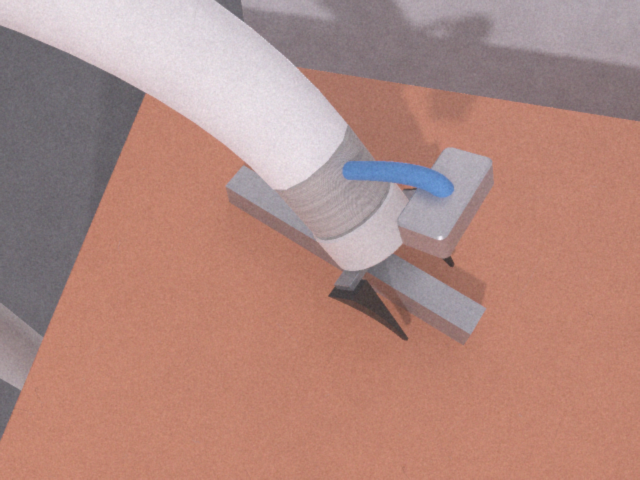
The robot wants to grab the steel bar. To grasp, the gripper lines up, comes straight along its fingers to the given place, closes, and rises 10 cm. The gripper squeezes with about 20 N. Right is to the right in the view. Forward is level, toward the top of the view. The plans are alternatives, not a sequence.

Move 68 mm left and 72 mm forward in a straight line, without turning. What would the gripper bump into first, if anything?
Nothing

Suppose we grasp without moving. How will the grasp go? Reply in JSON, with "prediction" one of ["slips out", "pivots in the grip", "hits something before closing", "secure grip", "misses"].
{"prediction": "pivots in the grip"}

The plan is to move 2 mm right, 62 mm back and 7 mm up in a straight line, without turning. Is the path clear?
No.

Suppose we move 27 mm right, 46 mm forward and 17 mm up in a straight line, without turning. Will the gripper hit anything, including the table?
Yes
